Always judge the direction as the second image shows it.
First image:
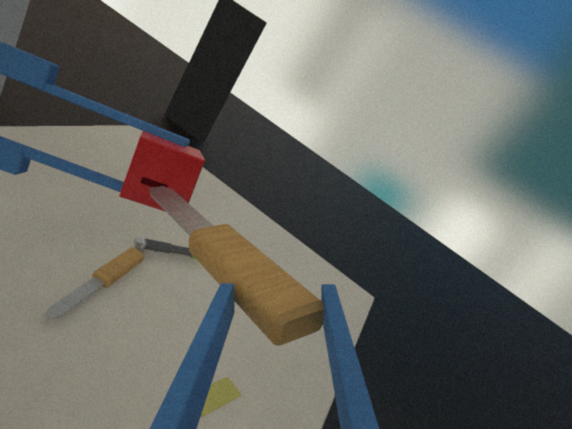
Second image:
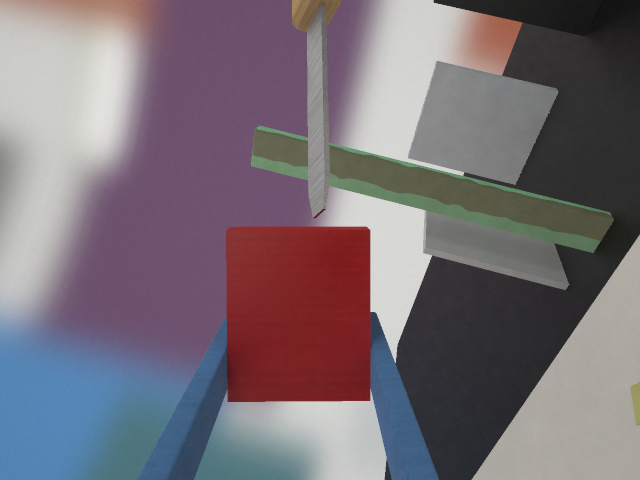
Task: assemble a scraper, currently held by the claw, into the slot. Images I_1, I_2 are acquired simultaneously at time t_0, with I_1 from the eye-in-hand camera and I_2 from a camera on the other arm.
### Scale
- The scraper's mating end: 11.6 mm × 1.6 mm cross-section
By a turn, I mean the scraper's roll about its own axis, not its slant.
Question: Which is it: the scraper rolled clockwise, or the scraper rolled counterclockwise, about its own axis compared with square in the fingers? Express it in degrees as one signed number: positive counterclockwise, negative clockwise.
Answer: 5
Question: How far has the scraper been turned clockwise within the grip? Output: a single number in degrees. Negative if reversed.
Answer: -5
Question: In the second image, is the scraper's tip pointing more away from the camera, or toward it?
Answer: Toward
